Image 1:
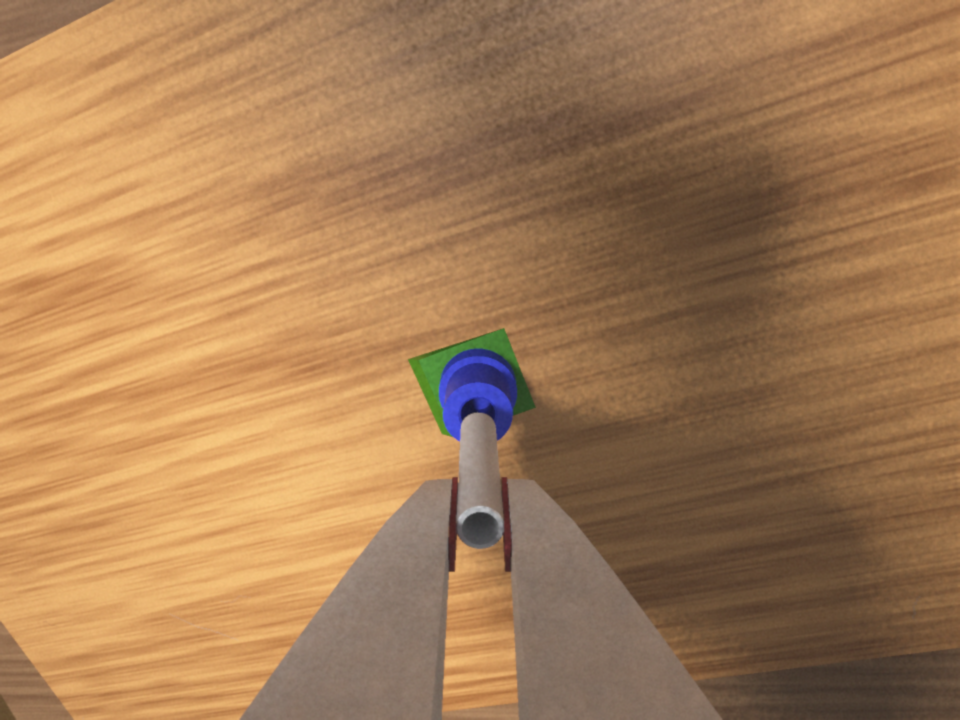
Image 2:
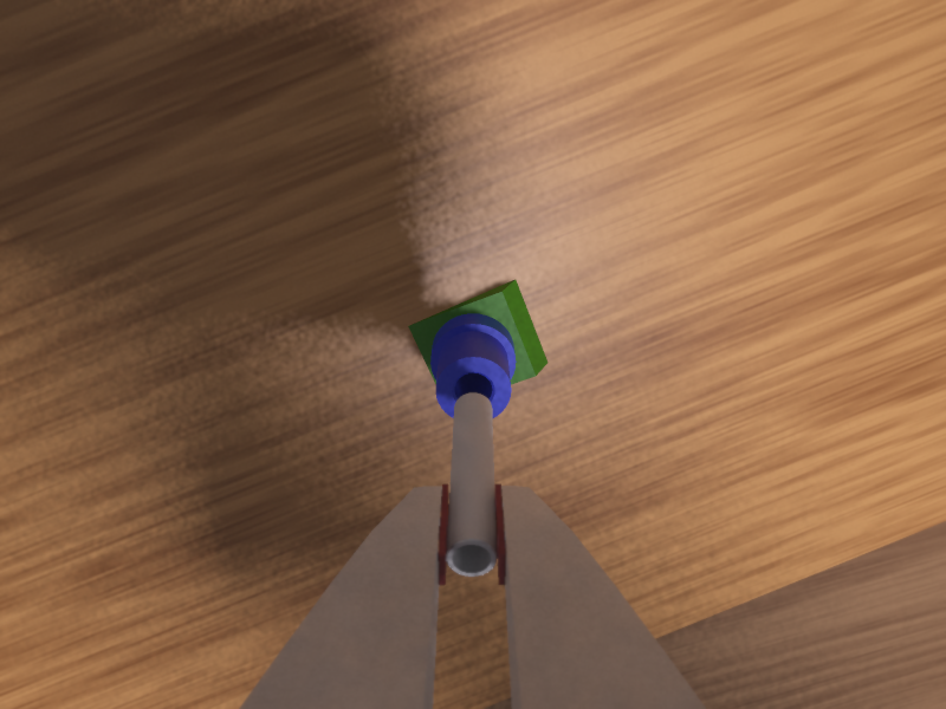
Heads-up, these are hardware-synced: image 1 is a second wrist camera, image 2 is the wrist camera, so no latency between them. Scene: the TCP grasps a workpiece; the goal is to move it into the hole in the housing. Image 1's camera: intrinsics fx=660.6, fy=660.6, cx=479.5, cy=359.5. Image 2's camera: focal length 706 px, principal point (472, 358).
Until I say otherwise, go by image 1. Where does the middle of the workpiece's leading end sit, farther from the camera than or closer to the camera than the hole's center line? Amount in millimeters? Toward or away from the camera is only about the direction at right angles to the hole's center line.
0.0 mm

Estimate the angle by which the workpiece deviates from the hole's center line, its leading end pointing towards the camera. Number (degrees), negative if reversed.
-3.0

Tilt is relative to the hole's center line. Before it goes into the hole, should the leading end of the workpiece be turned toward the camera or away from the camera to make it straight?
toward
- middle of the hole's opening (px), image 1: (477, 415)
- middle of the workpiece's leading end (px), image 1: (478, 429)
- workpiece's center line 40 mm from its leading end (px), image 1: (479, 506)
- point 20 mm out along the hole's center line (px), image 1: (477, 449)
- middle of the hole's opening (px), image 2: (473, 391)
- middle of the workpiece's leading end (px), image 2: (473, 409)
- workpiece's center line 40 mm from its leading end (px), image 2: (471, 527)
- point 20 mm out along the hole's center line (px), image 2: (473, 434)
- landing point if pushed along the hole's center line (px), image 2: (473, 391)
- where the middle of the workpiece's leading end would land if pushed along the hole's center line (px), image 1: (478, 415)

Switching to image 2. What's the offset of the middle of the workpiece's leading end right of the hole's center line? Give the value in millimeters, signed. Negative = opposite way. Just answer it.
-0.1
